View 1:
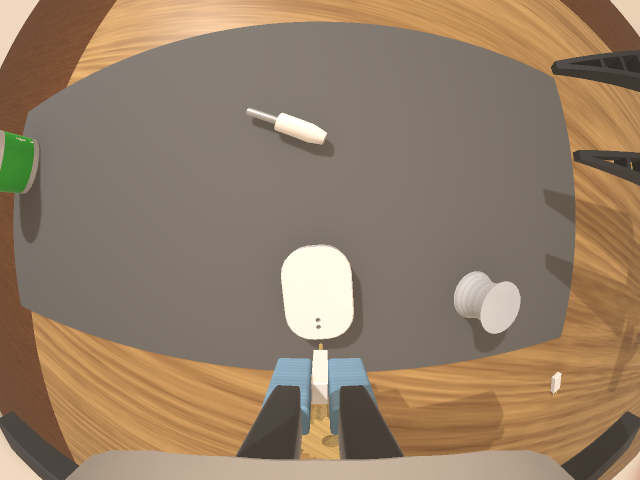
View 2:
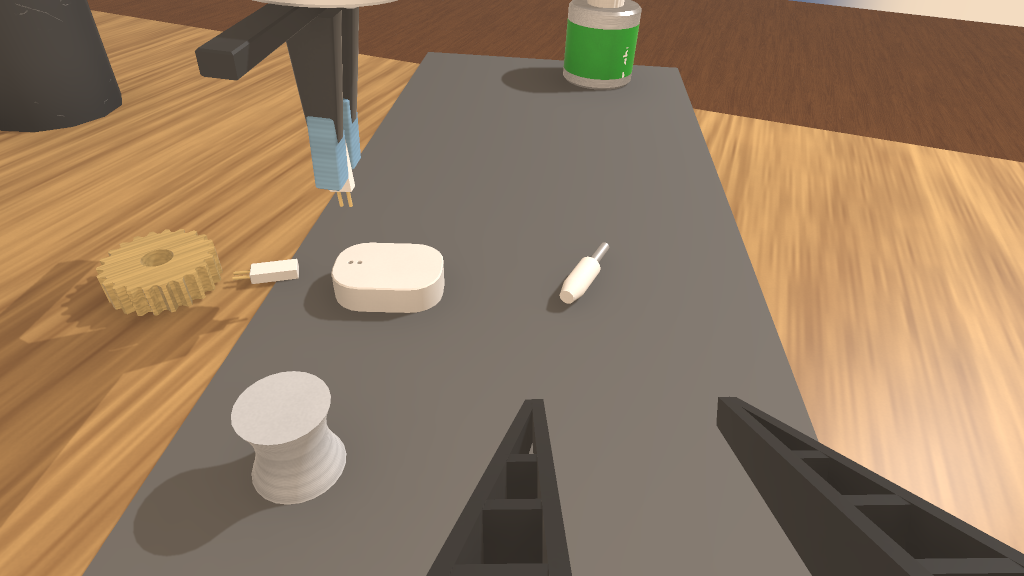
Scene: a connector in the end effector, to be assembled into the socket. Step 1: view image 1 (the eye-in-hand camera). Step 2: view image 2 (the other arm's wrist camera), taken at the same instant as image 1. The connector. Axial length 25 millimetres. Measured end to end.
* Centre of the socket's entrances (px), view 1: (318, 323)
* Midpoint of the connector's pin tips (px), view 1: (320, 349)
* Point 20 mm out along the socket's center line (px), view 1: (317, 342)
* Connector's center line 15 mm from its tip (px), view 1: (320, 373)
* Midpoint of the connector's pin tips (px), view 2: (346, 205)
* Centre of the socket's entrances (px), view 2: (354, 262)
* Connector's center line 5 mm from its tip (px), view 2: (343, 193)
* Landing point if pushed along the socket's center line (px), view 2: (355, 264)
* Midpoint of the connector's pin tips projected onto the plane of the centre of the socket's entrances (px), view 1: (321, 322)
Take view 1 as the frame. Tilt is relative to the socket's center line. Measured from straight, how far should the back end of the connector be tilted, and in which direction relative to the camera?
3°, toward the camera
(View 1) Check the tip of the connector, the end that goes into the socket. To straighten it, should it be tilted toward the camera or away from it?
Away from it
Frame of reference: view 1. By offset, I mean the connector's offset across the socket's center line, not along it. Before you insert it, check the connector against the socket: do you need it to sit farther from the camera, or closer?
Farther
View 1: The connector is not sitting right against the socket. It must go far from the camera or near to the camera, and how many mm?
Far from the camera, by 1 mm.
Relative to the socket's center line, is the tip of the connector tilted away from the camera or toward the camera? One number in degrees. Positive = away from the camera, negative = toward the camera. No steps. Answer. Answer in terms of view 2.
-2
